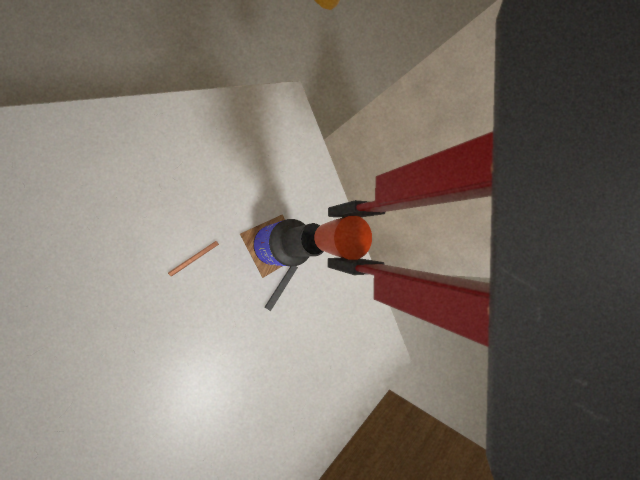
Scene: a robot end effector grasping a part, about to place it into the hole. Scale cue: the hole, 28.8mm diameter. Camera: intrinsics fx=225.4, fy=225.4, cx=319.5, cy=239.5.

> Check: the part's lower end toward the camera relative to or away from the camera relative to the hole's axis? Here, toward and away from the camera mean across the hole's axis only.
Toward

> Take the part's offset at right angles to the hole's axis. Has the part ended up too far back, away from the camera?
No

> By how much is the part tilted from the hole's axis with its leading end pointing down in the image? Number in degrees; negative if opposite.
-4

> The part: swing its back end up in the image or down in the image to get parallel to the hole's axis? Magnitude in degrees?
Up, 4°

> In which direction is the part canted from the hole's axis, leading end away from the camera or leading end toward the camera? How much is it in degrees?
Away, 9°

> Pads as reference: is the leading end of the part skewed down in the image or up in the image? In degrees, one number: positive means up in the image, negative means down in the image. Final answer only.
0
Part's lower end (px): (327, 237)
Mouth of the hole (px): (314, 239)
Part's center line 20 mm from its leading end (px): (339, 237)
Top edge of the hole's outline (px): (312, 224)
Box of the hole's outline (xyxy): [301, 224, 326, 254]
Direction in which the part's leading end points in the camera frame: [-0.40, -0.02, 0.92]
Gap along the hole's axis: 30.3 mm
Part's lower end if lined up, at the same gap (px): (332, 237)
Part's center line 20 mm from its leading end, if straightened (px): (342, 235)
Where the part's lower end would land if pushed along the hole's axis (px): (309, 239)
